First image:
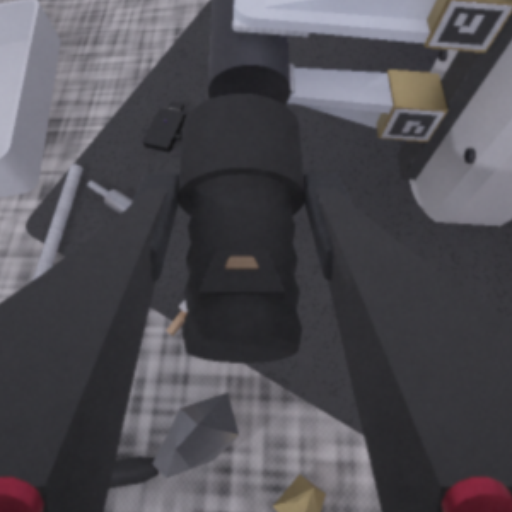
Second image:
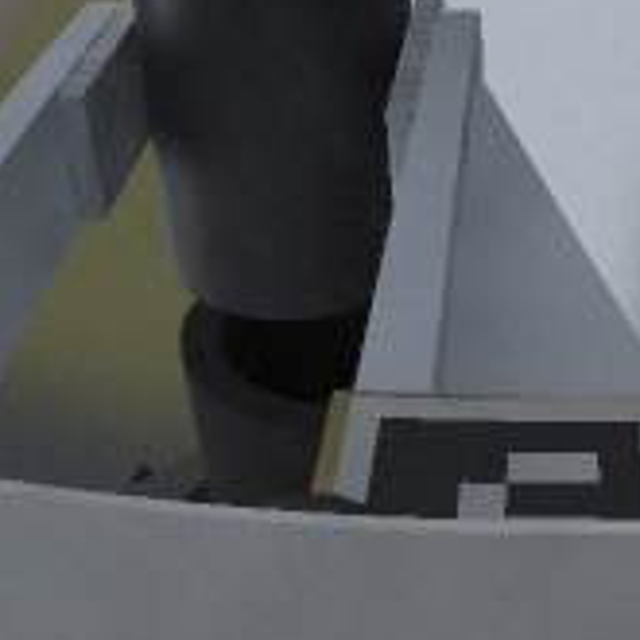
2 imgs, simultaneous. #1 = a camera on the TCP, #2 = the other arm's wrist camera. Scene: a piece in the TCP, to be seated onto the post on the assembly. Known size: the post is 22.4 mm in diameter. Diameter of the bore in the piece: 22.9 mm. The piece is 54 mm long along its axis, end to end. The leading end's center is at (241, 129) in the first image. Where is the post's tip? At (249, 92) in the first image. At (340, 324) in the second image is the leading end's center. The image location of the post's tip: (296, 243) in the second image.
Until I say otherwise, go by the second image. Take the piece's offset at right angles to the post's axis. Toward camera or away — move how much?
1 mm toward the camera.
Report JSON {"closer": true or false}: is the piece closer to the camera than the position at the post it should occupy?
{"closer": false}
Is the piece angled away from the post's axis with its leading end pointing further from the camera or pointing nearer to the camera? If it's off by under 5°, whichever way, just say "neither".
neither
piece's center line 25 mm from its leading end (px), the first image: (241, 217)
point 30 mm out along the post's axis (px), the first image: (251, 191)
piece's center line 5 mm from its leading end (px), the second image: (344, 365)
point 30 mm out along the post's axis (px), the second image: (328, 487)
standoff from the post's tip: 10 mm
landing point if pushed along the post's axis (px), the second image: (330, 232)
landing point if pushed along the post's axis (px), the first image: (241, 98)
